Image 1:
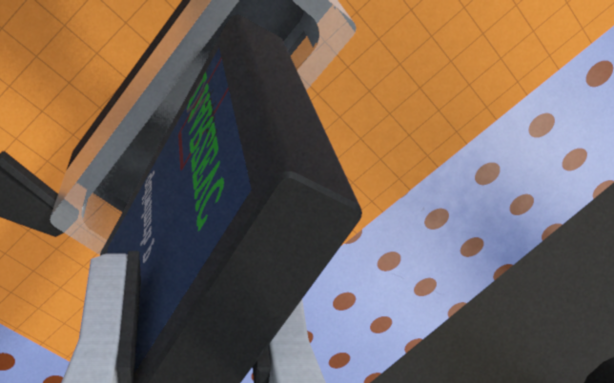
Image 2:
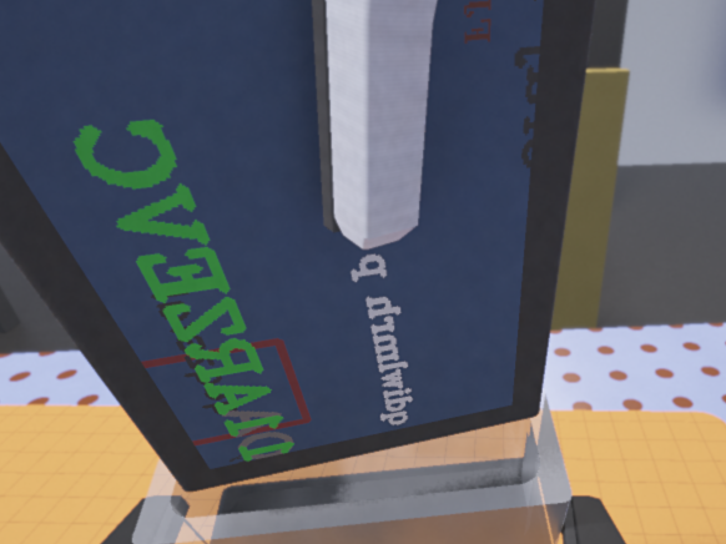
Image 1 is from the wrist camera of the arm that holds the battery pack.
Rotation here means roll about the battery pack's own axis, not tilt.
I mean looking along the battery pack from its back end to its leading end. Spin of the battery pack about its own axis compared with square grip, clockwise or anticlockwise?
Clockwise
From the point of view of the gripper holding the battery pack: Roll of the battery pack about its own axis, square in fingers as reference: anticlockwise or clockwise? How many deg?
Clockwise, 29 degrees
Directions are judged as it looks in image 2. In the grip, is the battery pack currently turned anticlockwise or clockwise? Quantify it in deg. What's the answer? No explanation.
Clockwise, 29 degrees
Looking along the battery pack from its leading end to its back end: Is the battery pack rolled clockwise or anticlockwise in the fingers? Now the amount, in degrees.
Anticlockwise, 29 degrees
